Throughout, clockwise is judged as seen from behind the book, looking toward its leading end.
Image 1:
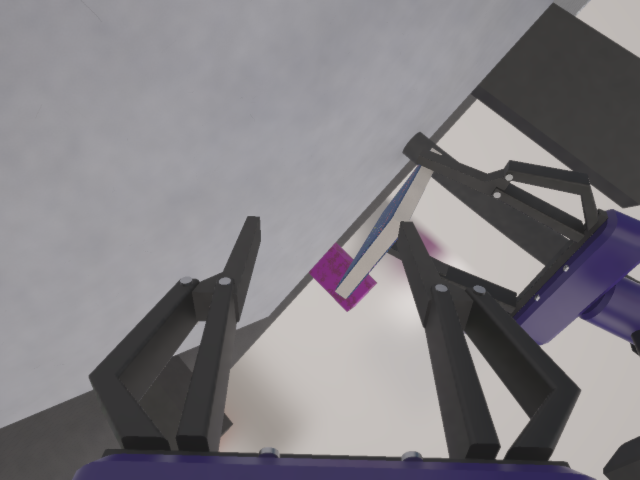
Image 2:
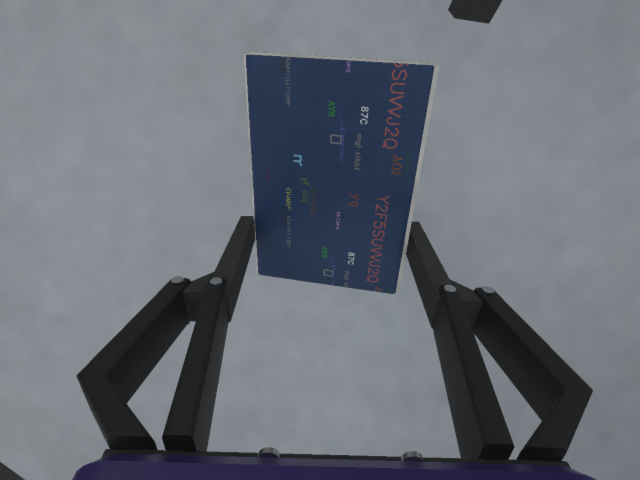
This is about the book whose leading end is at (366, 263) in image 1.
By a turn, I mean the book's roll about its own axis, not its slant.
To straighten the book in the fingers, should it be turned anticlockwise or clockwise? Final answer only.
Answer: clockwise
